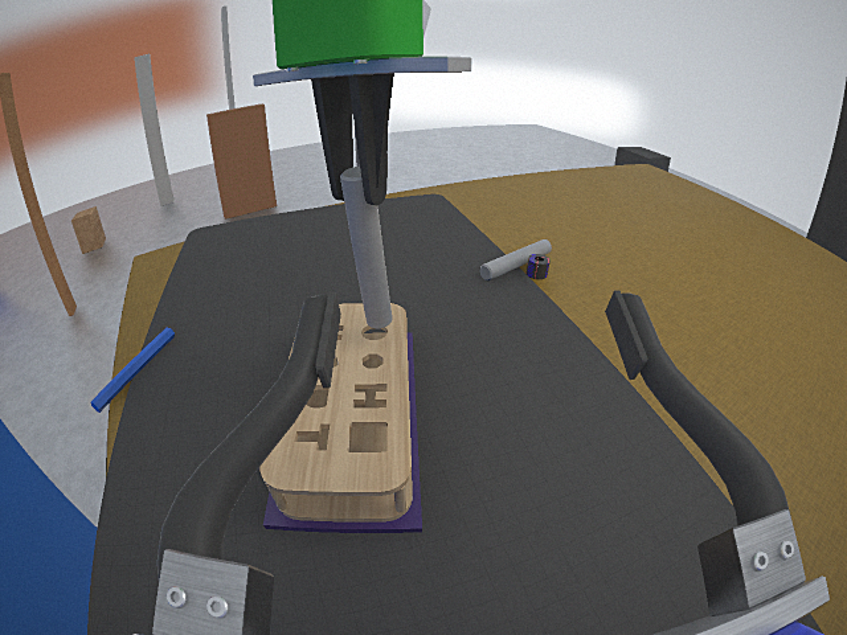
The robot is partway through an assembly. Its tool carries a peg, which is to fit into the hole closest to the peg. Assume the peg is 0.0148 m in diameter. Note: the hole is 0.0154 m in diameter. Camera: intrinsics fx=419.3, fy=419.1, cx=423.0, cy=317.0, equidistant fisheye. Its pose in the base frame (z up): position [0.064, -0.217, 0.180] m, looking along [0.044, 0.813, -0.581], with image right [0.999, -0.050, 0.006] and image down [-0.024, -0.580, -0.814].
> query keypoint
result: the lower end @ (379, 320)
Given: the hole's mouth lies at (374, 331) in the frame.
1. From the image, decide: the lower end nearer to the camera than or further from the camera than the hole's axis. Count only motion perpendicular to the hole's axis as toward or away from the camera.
nearer

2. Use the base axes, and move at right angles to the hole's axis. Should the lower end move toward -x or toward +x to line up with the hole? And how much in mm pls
3.8 mm -x

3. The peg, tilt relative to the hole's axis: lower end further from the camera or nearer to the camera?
further

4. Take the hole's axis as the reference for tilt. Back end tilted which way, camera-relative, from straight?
Toward the camera.

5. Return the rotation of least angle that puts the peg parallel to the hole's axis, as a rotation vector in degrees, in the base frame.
[-7, 4, 0]

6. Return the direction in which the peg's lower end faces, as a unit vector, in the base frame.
[0.06, 0.13, -0.99]

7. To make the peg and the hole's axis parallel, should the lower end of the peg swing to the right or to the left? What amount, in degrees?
4 degrees left

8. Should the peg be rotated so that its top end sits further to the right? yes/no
yes

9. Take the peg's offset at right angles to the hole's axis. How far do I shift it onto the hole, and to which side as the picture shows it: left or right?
3.4 mm to the left

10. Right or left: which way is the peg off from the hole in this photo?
It's off to the right.
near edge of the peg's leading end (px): (380, 328)
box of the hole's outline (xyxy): [361, 324, 387, 340]
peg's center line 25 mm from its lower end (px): (373, 286)
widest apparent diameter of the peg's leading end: 22 px
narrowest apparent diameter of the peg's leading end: 15 px
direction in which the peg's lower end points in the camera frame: [0.05, 0.73, 0.68]
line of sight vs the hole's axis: 53 degrees
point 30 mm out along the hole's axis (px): (371, 288)
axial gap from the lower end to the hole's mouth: 11.0 mm
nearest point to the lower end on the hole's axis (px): (373, 316)
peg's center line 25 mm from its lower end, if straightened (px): (377, 282)
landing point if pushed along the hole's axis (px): (380, 336)
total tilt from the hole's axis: 8 degrees
